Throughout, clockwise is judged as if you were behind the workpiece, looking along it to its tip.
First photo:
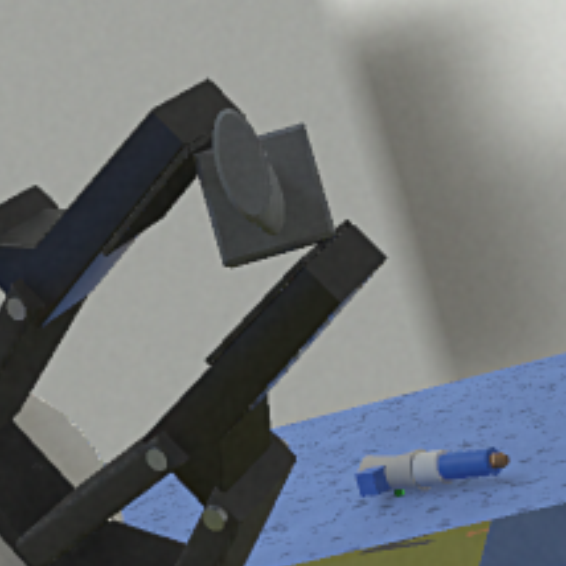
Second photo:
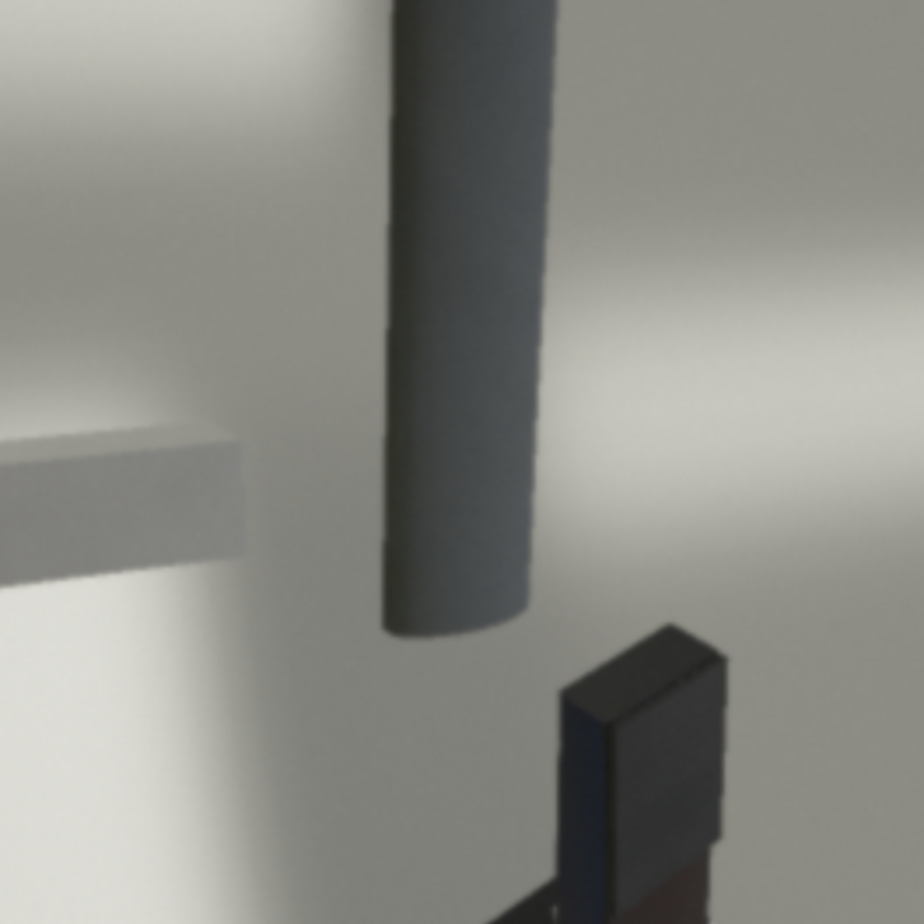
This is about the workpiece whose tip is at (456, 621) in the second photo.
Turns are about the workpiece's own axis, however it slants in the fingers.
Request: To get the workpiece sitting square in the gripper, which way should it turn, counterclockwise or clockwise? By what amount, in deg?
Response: Clockwise, 29 degrees
